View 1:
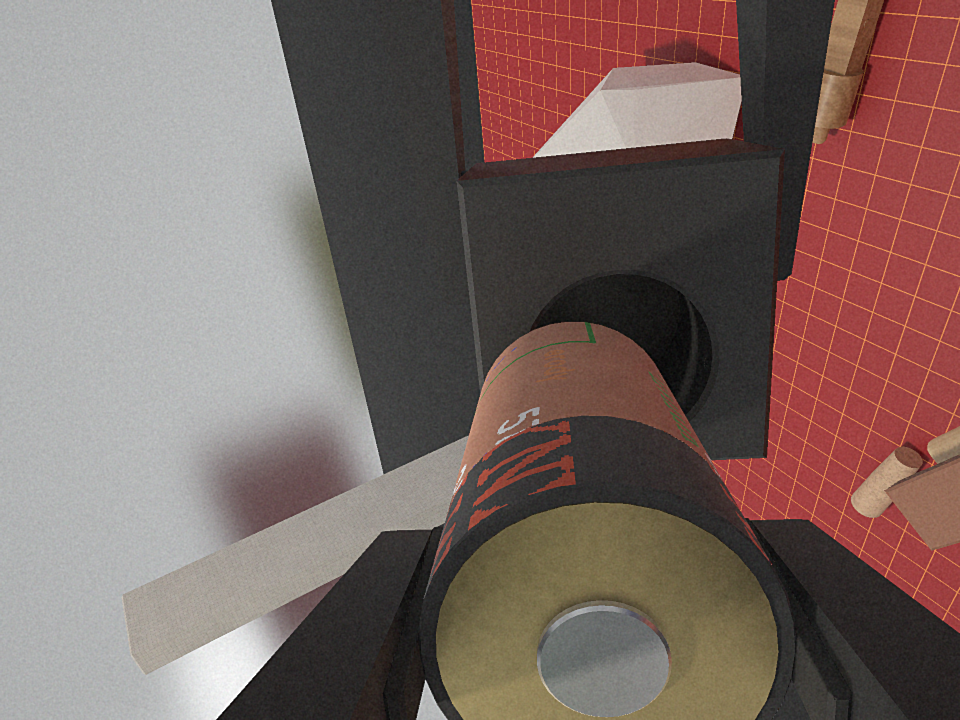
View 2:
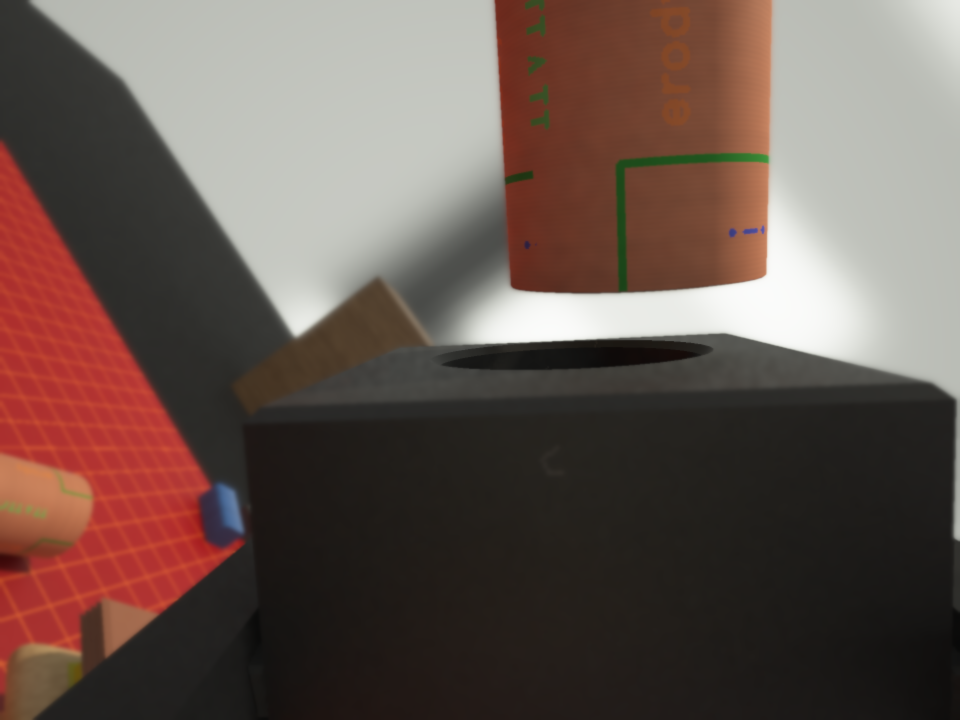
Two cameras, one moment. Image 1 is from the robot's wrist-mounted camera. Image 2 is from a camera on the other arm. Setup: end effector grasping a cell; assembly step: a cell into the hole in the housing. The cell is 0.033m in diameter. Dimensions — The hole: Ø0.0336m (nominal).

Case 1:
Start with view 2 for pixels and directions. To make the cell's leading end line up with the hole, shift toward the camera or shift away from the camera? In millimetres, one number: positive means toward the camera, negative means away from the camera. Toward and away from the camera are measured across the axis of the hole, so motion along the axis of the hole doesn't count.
+6

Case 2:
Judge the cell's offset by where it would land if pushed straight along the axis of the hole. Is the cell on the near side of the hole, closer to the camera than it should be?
No

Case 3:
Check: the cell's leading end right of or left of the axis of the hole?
right

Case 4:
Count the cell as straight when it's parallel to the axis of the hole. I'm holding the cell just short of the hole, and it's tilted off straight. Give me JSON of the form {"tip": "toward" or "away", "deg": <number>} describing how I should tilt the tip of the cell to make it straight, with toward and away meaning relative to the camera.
{"tip": "toward", "deg": 5.2}

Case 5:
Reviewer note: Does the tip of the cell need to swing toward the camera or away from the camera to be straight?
The tip needs to swing 5.2° toward the camera.
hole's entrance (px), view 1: [619, 364]
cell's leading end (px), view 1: [572, 412]
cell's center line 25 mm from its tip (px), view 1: [580, 474]
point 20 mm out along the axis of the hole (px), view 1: [633, 411]
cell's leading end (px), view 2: [633, 281]
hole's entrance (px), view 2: [567, 352]
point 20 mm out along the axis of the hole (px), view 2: [561, 194]
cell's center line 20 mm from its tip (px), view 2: [630, 125]
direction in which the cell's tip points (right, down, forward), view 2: [0.07, 0.98, 0.19]
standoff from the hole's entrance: 9 mm
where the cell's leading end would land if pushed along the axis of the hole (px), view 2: [635, 345]
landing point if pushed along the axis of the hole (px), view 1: [570, 392]

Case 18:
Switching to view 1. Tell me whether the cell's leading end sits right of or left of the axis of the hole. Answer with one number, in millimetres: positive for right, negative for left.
-10

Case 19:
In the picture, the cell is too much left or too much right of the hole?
Too much left
